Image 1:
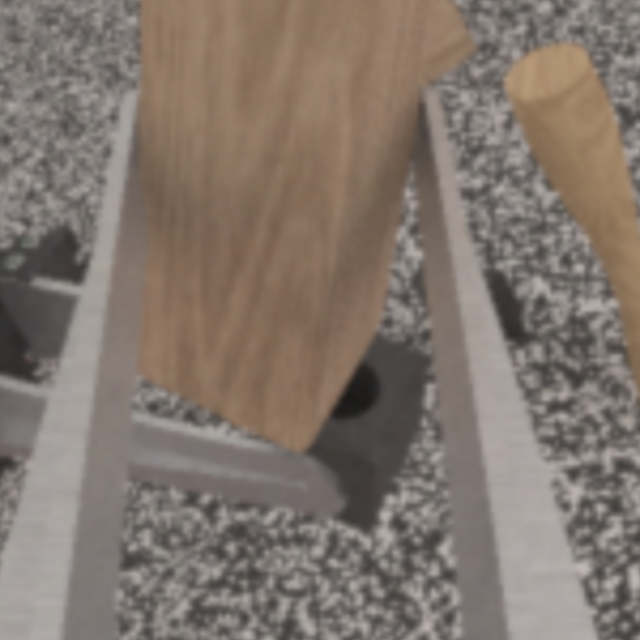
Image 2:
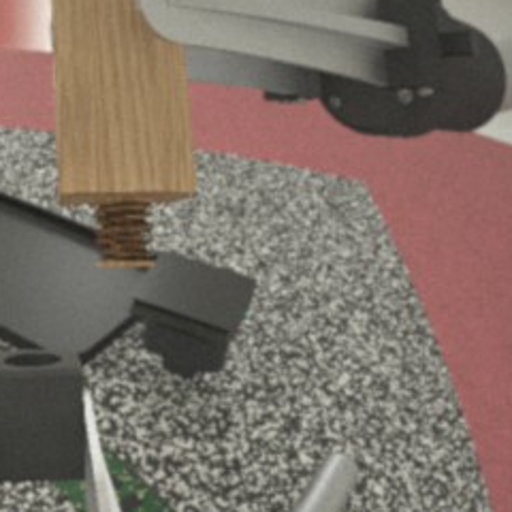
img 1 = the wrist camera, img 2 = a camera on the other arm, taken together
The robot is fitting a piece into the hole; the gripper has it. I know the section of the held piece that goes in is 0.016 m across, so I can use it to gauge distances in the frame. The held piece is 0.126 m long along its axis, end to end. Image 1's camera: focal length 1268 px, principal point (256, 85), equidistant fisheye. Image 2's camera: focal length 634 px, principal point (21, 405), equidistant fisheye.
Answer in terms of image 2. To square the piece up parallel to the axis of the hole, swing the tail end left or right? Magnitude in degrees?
Right, 1°
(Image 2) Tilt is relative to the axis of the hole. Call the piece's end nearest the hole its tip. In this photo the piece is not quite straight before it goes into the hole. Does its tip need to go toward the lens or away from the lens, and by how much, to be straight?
Away from the lens, 6°
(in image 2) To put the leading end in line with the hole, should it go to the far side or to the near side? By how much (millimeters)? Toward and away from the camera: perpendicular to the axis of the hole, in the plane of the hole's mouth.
Far side, 4.7 mm
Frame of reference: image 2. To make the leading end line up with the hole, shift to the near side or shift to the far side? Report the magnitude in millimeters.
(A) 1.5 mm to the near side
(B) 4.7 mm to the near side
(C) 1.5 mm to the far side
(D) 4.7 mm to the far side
D
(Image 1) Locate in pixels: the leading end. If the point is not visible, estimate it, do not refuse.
(255, 396)
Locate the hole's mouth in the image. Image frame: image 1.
(342, 387)
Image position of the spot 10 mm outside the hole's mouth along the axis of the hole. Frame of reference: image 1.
(342, 359)
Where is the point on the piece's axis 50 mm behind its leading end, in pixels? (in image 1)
(273, 228)
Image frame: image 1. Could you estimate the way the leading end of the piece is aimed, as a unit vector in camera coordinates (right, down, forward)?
[-0.05, 0.71, 0.70]
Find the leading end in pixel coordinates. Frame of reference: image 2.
(124, 266)
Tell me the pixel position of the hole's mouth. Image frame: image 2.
(32, 359)
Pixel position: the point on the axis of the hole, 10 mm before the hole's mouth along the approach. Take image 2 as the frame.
(31, 324)
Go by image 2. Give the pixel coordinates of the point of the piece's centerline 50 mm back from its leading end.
(115, 81)
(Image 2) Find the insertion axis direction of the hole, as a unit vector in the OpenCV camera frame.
[0.04, 0.95, 0.31]
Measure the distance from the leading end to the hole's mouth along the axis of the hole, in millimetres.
26.0 mm
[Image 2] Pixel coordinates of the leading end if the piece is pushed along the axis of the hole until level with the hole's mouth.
(125, 362)
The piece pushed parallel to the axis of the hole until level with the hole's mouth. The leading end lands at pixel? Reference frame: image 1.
(260, 467)
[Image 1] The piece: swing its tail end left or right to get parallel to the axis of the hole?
Left
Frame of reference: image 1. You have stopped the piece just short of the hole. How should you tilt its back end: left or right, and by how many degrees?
Left, 5°
